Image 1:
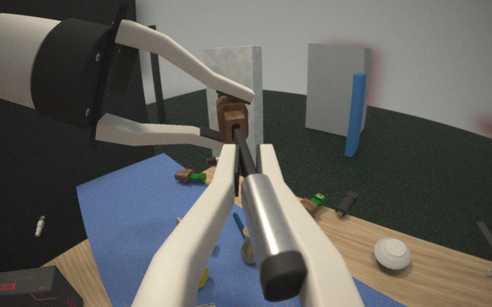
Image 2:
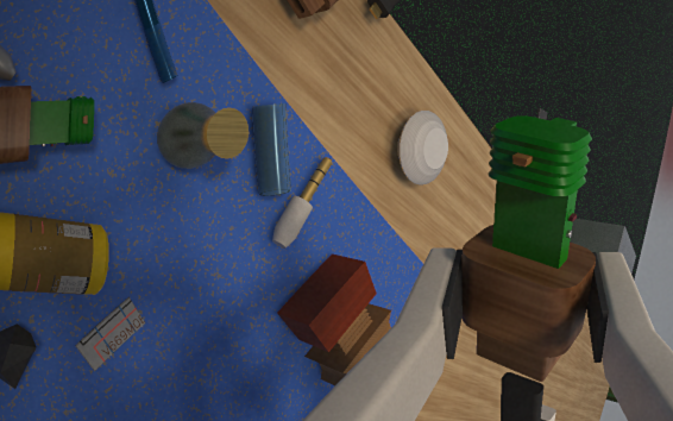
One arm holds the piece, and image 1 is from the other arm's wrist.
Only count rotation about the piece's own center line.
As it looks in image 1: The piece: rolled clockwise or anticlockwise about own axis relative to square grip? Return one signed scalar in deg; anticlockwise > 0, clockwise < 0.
26

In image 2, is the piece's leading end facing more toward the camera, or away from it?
Away

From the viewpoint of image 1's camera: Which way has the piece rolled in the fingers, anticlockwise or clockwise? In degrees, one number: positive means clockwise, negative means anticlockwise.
-26

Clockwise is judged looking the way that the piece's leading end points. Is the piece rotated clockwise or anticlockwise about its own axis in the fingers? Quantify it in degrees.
26 degrees clockwise

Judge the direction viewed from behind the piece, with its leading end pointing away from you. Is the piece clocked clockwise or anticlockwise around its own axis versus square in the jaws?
Clockwise
